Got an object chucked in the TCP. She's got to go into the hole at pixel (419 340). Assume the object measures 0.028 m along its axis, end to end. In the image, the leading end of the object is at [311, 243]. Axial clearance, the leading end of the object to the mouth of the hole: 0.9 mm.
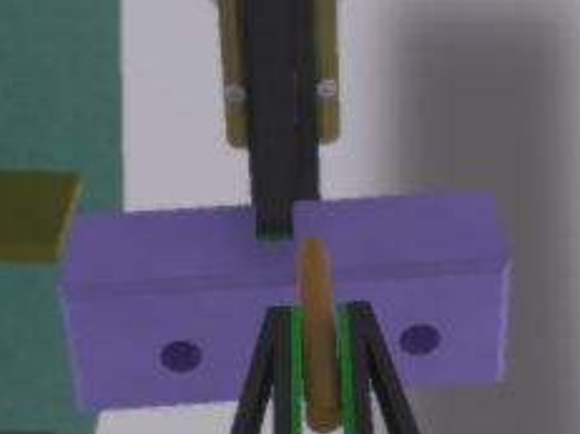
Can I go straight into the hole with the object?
Not yet. Shift the object 14.3 mm right and 22.2 mm away from the camera. Then guide it straight in.

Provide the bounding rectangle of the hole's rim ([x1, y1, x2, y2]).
[399, 324, 440, 355]

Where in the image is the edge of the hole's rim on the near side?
[418, 324]

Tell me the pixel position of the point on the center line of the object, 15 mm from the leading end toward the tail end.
[317, 327]

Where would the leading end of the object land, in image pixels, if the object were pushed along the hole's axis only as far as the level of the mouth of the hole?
[311, 239]
